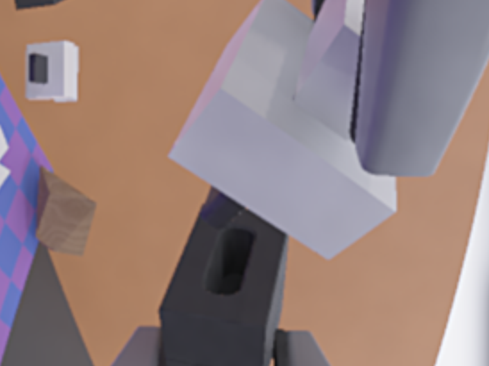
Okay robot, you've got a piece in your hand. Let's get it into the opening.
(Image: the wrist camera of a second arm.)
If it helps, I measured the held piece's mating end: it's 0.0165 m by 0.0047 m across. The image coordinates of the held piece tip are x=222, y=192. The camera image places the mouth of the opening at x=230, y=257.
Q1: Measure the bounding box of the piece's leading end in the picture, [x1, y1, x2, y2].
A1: [198, 156, 243, 232]
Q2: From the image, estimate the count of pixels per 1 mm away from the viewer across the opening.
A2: 3.6
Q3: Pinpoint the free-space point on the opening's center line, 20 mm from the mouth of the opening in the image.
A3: x=230, y=173
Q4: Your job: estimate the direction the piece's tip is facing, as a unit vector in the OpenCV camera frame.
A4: [-0.53, 0.55, 0.65]
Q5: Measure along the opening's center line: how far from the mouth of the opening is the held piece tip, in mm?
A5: 20 mm
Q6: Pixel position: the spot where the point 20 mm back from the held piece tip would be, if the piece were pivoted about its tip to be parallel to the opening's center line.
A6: x=220, y=82
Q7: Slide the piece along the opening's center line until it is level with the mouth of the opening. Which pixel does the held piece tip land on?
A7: x=223, y=275
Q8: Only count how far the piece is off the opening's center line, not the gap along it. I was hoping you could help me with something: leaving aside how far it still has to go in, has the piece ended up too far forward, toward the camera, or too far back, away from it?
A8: forward
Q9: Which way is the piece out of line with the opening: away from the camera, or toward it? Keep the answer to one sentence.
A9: It is out of line toward the camera.
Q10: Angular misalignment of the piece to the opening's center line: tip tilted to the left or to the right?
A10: Left
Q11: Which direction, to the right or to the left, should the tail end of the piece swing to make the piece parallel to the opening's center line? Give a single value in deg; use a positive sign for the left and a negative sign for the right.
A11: +31.8
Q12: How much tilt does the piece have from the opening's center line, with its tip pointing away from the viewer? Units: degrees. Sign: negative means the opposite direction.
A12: +13.4
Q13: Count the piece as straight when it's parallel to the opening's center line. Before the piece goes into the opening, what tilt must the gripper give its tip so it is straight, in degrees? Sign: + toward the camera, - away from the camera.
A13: +13.4°
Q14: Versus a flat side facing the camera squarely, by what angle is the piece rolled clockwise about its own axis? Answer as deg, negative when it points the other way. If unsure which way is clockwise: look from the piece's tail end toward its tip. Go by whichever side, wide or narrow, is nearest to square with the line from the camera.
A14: -16.1
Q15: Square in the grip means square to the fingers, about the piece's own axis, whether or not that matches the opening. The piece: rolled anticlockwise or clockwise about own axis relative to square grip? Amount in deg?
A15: 7.2° clockwise
